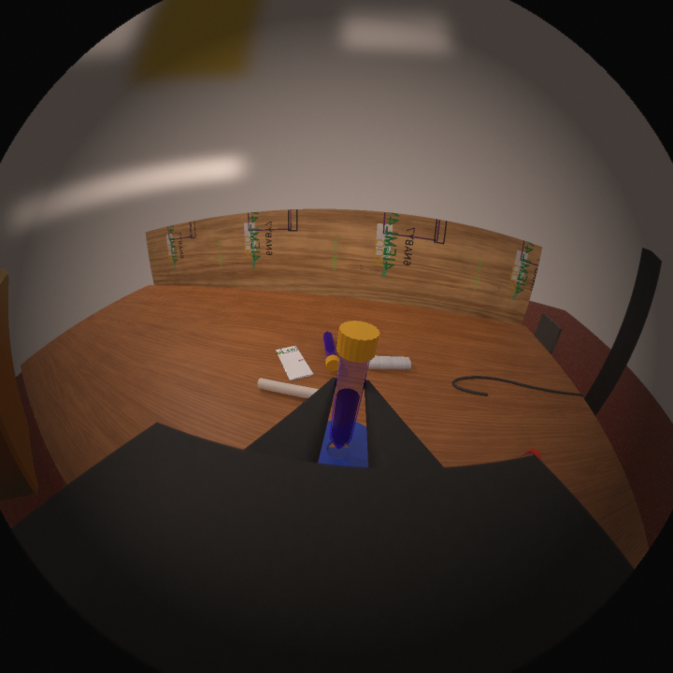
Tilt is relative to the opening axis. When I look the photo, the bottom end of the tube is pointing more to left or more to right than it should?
left
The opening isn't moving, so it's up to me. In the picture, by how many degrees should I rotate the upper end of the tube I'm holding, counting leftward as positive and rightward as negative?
4°
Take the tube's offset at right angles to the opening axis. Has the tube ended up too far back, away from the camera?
No
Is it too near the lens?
Yes
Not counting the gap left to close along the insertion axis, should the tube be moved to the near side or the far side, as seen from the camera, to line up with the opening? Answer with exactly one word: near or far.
far
